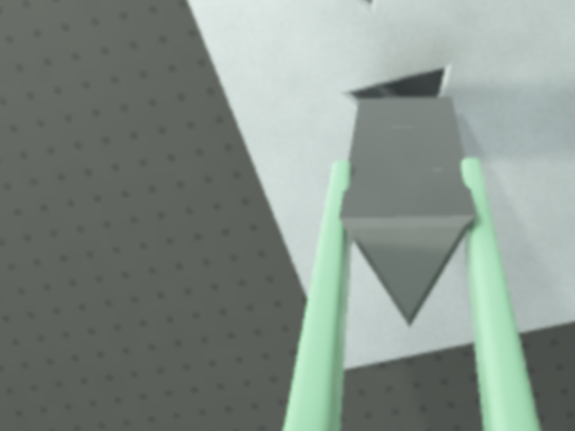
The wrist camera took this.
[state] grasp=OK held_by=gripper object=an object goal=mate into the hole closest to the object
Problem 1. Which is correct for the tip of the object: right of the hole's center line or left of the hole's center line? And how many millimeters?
Right, 0.7 mm
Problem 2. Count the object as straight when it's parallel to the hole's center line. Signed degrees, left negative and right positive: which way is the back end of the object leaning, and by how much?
+4.2°
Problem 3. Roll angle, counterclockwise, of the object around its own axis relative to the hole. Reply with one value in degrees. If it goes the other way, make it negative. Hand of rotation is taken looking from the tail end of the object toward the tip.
-16.5
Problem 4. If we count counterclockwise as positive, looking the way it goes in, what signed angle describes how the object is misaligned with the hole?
-16.5°
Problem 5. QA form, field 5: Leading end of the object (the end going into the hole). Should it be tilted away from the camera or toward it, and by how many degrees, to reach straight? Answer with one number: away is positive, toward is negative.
-9.4°
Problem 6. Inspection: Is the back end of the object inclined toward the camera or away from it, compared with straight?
The back end is inclined 9.4° toward the camera.
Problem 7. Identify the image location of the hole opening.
(406,108)
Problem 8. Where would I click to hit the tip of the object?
(405,122)
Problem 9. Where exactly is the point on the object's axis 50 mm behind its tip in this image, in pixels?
(407,200)
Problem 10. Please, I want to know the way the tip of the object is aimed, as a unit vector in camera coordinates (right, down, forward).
[-0.01, -0.19, 0.98]
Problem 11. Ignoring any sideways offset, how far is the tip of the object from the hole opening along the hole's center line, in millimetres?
6.7 mm
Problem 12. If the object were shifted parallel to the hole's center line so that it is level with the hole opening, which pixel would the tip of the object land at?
(408,110)
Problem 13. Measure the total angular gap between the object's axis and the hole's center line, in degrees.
10.3 degrees
